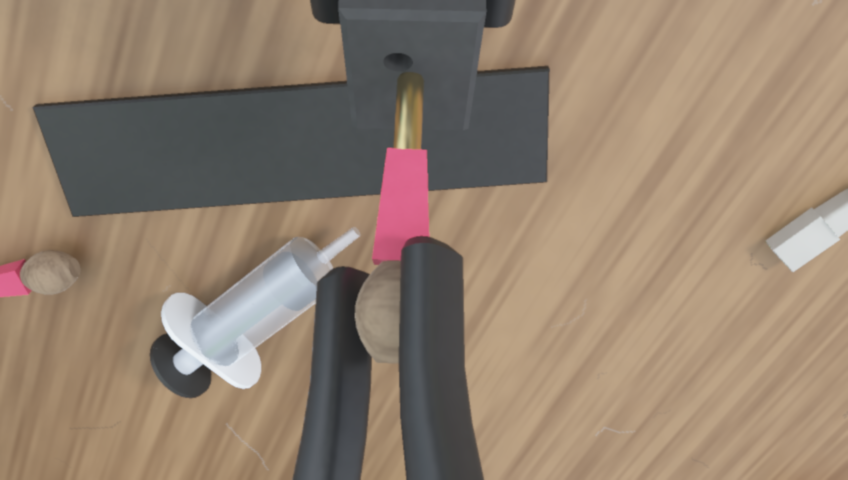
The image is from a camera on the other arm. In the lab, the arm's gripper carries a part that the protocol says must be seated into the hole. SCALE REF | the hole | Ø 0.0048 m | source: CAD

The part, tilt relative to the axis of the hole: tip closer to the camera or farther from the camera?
Closer
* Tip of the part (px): (410, 76)
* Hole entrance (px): (397, 62)
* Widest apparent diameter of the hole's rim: 30 px
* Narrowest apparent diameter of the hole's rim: 18 px
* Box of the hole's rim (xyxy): [383, 52, 412, 71]
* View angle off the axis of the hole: 53°
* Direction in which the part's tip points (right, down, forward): [0.05, -0.99, 0.17]
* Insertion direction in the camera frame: [0.01, -0.92, 0.40]
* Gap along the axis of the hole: 2.3 mm
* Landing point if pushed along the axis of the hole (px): (411, 64)
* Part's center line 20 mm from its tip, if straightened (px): (408, 186)
